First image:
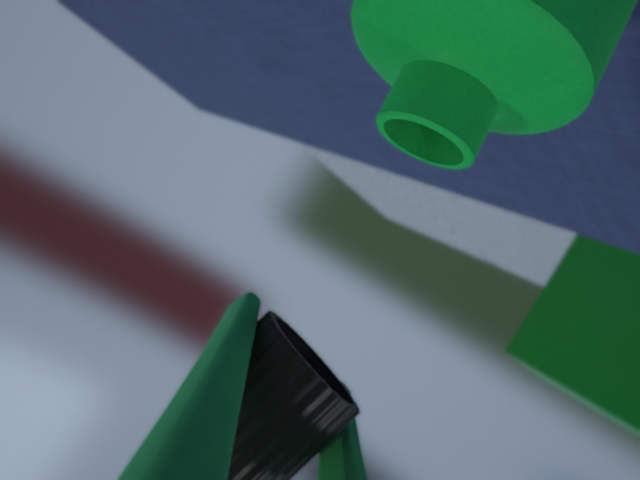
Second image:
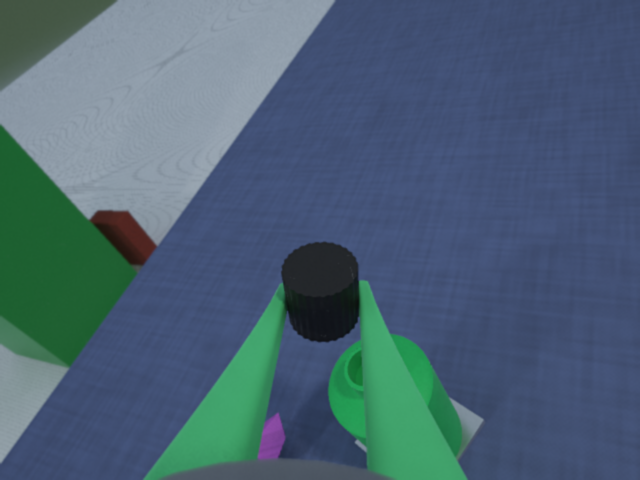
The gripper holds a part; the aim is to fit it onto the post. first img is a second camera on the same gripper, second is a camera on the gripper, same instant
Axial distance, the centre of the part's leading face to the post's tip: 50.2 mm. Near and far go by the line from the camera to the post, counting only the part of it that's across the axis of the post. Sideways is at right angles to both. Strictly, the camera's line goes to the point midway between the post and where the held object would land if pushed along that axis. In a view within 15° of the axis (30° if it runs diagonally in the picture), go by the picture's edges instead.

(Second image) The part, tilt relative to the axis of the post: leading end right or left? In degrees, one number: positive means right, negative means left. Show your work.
Leading end at [324, 313]
20 mm back along its center line: [320, 277]
If it were straight, that would be at [302, 286]
The difference has a component of 19.3 px right
At about 2.82 px/mm, that's 19.3 / 2.82 = 6.8 mm
Its back end leans asin(6.8 / 20) = 20° that way, so its leading end points left
So: -20
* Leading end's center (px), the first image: [314, 359]
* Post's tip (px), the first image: [422, 143]
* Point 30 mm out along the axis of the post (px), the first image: [359, 270]
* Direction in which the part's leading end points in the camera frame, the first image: [0.73, -0.68, 0.07]
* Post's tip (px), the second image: [366, 366]
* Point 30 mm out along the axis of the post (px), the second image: [342, 337]
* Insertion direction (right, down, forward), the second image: [0.38, 0.59, 0.71]
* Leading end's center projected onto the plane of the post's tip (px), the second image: [366, 366]
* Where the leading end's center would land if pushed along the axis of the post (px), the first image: [422, 143]
